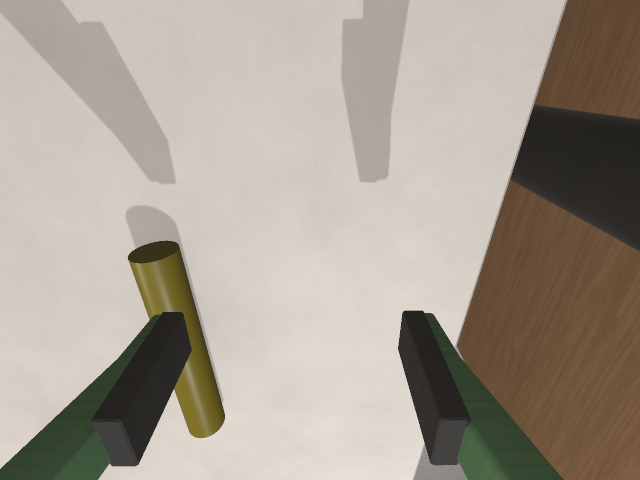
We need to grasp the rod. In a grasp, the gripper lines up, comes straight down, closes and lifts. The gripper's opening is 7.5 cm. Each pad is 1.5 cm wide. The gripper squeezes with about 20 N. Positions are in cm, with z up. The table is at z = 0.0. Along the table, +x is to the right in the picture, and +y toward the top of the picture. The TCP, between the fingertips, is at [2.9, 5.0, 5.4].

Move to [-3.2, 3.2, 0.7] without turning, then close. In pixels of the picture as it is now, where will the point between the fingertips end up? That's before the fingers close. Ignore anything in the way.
[180, 295]

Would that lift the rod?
Yes.

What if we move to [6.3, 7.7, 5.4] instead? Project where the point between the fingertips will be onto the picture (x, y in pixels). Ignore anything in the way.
[397, 265]

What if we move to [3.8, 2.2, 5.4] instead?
[319, 387]
